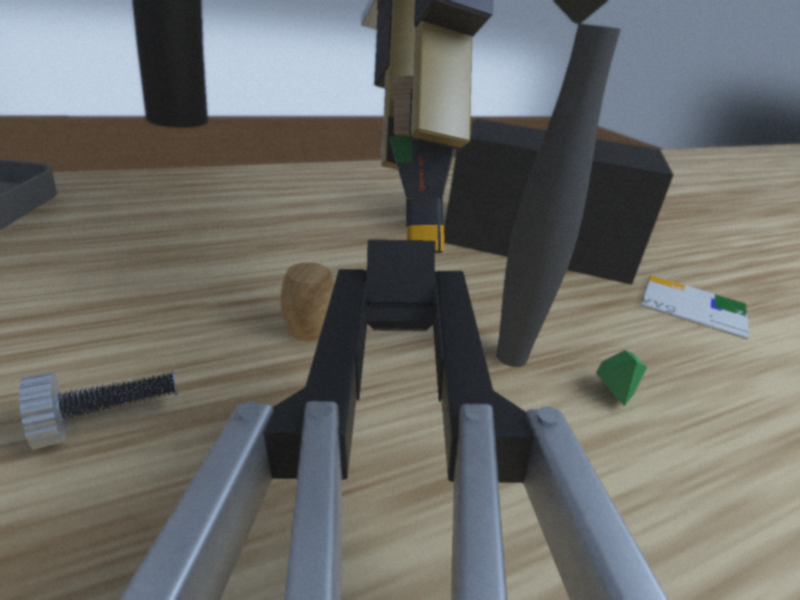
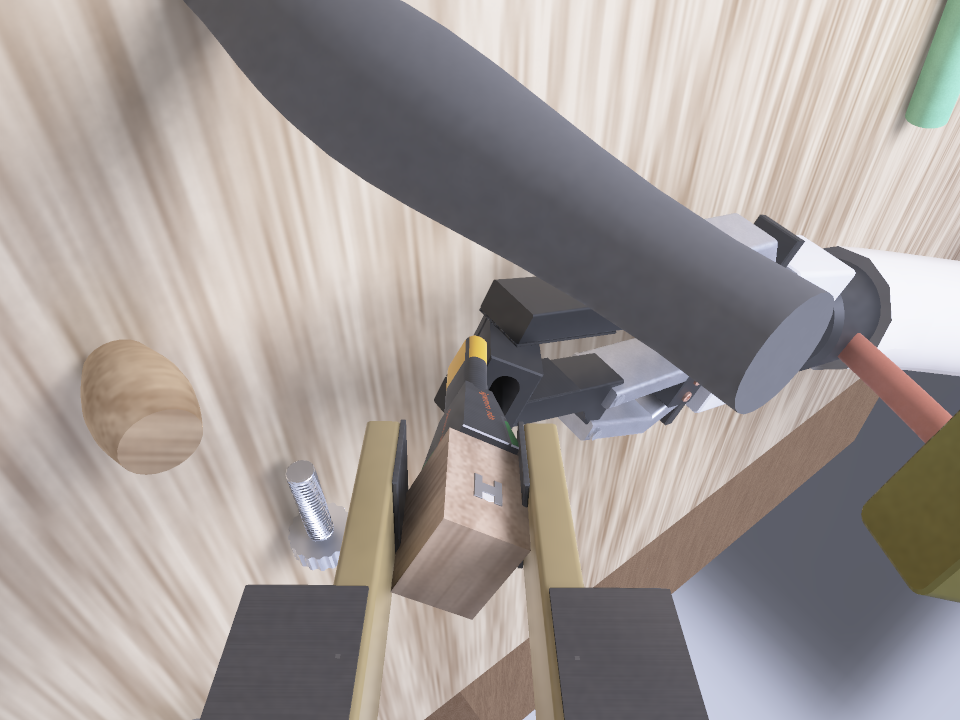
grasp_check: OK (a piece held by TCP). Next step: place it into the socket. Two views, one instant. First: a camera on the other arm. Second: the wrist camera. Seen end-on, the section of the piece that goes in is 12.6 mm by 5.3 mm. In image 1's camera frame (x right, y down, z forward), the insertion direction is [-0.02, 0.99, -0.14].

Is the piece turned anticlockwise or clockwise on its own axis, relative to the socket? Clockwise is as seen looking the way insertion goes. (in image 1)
Clockwise

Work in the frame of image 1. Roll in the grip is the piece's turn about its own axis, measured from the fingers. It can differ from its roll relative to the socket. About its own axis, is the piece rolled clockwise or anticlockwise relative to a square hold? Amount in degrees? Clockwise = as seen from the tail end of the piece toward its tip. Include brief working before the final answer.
Across its tip, its midline runs from (407, 252) to (443, 251)
Square in the fingers, that would run from (409, 251) to (441, 253)
So it's rolled about 27° clockwise
Answer: Clockwise, 27 degrees

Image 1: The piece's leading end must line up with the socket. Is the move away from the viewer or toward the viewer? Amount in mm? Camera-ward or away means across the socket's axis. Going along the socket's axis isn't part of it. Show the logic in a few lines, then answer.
Image 1: tip at (425, 252), socket at (401, 244)
Image 2: tip at (467, 356), socket at (498, 399)
Let g be the gap along the axis, d the offset away from image 1's camera, and s the offset to the right in image 1
s ≈ 7.8 mm
In image 1 it looks -2.4 mm out along the axis: 0.97 g - 0.24 d + 0.01 s = -2.4
In image 2 it looks -6.6 mm across the axis (right is positive): -0.88 d + 0.47 s = -6.6
Solving: g = 0.3 mm, d = 11.7 mm
Answer: Toward, 11.7 mm
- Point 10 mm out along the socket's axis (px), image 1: (401, 213)
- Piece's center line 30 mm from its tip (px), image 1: (423, 166)
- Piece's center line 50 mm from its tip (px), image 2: (460, 525)
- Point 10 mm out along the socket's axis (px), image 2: (499, 426)
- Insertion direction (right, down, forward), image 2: [0.00, -0.54, 0.84]
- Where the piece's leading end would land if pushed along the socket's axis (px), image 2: (467, 356)
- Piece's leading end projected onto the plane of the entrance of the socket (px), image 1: (425, 253)

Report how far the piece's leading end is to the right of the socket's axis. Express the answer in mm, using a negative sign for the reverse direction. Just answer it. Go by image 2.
-7.0

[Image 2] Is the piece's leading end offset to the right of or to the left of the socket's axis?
Left

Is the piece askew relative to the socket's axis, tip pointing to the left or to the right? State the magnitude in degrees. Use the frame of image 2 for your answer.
Right, 1 degree

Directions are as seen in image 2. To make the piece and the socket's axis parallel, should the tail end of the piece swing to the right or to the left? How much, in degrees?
Right, 1 degree
